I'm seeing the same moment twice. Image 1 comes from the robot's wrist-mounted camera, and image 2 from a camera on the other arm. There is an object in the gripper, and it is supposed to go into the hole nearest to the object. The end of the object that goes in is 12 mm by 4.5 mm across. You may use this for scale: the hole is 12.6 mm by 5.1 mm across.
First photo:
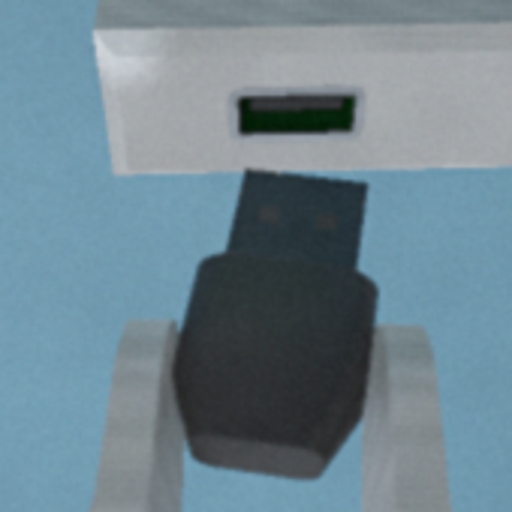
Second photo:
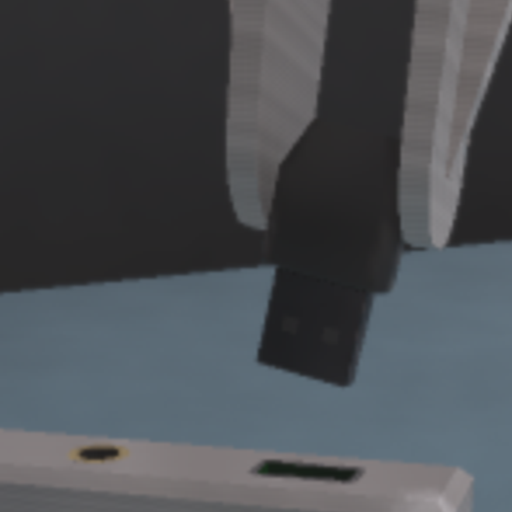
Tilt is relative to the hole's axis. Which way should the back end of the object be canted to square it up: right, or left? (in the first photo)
It should be canted right.
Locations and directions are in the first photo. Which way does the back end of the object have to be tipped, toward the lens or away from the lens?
Toward the lens
